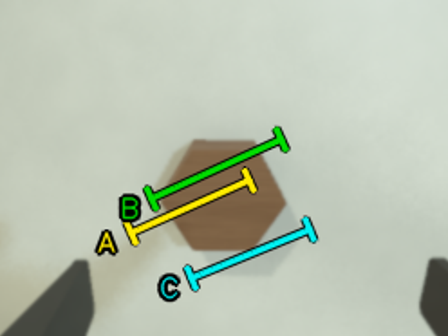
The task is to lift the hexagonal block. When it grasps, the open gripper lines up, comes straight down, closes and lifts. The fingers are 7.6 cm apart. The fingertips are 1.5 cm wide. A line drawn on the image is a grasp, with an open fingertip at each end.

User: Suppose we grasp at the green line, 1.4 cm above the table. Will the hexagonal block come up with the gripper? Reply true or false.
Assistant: true
